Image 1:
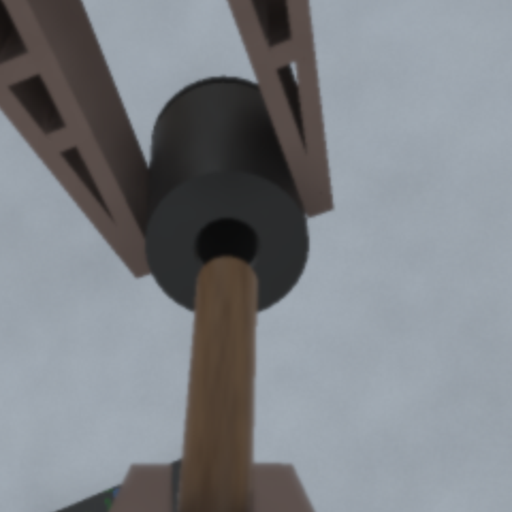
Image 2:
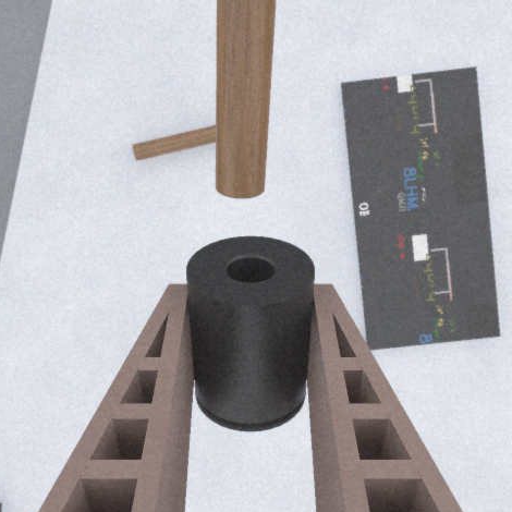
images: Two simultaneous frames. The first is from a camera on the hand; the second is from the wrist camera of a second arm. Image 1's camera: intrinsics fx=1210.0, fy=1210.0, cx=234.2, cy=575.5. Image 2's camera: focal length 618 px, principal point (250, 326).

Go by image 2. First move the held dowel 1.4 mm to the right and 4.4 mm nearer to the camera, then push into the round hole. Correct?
Not yet. That move goes the wrong way. Swing the held dowel's tail end 2° to the left, pivoting on its tip. Move the held dowel 1.4 mm to the right and 4.4 mm further from the camera. Then guide it straight in.
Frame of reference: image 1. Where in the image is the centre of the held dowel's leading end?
(227, 284)
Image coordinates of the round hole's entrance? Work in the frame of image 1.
(227, 248)
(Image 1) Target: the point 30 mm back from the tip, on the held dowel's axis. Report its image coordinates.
(217, 458)
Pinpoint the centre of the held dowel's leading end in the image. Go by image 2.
(240, 187)
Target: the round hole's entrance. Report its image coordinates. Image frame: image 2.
(250, 268)
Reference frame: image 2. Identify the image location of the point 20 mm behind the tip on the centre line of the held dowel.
(245, 25)
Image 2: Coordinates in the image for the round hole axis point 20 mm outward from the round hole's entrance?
(250, 142)
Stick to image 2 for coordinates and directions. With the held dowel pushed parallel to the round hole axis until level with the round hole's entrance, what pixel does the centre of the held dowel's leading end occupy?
(241, 283)
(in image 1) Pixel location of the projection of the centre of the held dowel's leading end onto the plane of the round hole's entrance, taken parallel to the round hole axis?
(225, 213)
